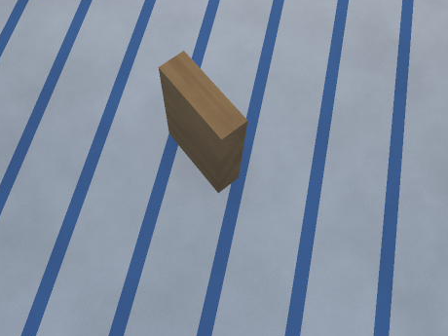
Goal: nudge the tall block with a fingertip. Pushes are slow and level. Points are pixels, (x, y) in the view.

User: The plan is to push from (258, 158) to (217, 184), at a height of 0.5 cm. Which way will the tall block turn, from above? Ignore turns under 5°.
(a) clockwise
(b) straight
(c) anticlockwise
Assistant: a

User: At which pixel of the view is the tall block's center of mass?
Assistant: (202, 128)
